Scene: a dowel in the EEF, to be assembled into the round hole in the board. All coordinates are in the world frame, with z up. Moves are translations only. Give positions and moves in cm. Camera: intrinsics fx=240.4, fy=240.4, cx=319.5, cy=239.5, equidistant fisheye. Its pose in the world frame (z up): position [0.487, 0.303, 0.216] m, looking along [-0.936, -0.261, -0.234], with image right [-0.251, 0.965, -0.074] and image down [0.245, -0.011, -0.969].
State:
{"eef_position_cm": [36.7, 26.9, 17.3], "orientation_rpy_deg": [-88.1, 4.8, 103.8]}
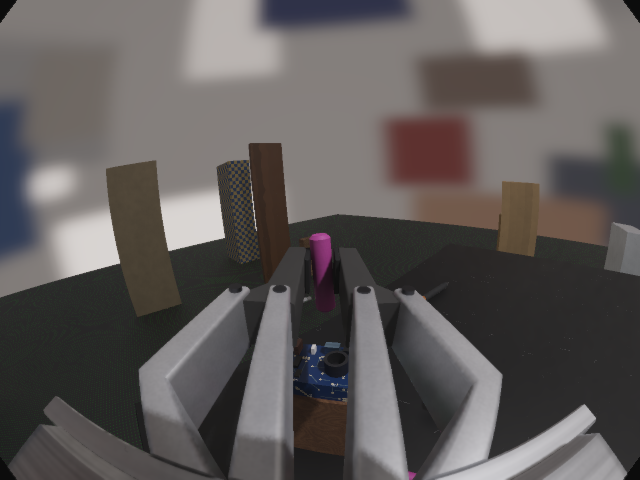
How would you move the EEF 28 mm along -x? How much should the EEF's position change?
[-2.8, 0.0, 0.0]
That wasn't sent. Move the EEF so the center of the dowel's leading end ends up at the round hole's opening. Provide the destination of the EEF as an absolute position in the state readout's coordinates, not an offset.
[36.4, 27.3, 13.3]
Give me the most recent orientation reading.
[-88.1, 4.8, 103.8]
